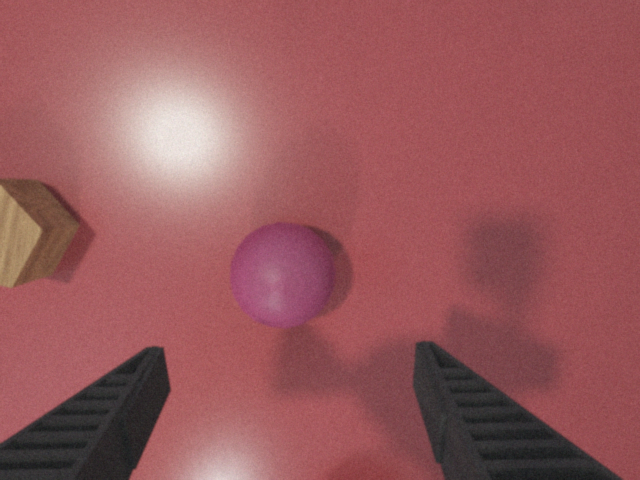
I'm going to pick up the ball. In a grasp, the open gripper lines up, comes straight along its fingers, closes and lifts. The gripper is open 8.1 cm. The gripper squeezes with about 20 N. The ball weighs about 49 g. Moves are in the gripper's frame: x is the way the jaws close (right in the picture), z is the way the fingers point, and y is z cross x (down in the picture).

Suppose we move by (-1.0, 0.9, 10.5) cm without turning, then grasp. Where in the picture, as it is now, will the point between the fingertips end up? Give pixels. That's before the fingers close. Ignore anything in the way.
(282, 260)

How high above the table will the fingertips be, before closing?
0.6 cm

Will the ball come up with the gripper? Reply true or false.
true
